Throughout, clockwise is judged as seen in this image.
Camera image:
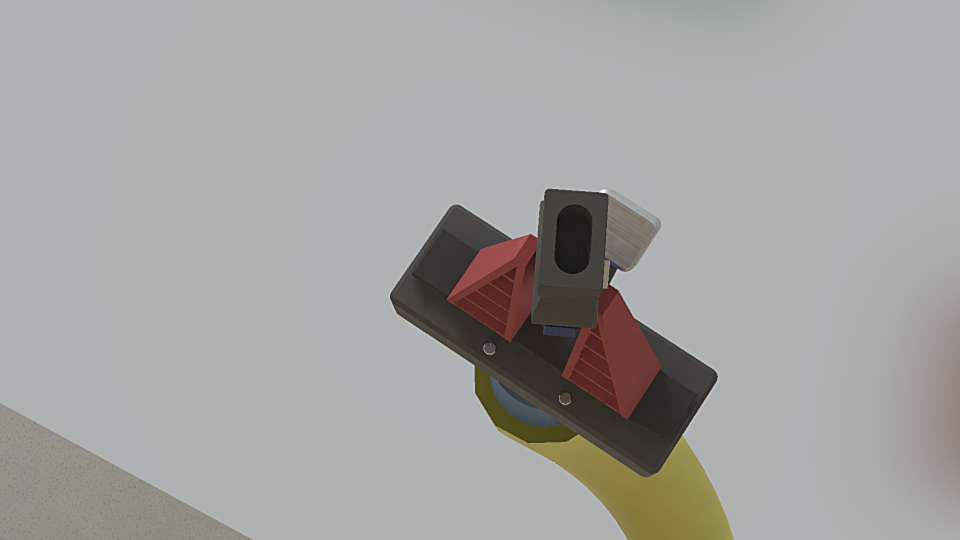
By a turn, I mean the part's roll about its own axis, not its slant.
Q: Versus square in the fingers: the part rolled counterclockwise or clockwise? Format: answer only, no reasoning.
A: counterclockwise
